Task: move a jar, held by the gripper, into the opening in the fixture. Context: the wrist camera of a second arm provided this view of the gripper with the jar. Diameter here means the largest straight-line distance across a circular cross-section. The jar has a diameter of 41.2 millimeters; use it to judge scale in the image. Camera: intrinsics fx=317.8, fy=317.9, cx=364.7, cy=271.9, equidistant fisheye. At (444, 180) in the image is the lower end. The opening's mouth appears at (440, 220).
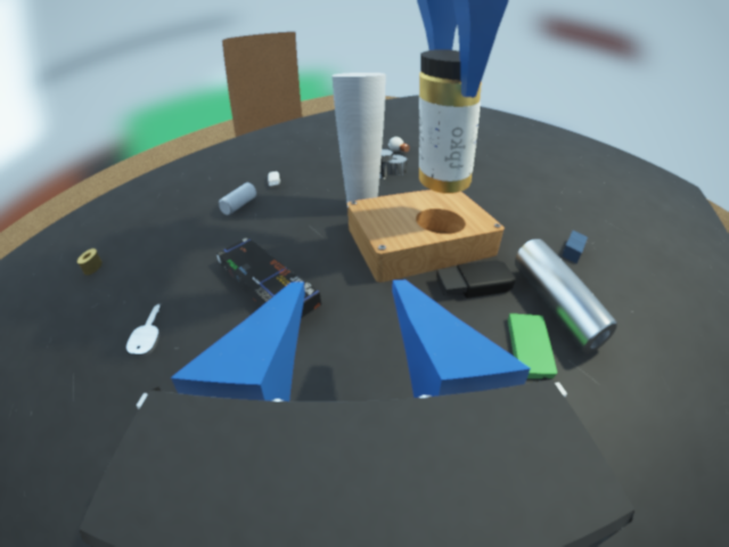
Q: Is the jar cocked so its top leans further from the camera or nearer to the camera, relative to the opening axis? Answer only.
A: Nearer
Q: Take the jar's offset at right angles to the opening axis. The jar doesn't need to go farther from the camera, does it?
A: No, it doesn't.
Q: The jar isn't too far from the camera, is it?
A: Yes, it is.
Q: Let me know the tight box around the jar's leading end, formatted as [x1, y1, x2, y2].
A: [421, 167, 467, 193]
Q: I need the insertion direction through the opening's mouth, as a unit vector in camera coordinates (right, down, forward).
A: [0.02, 0.77, 0.64]
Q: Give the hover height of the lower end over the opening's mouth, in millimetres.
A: 35 mm
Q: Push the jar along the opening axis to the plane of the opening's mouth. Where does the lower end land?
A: (440, 217)
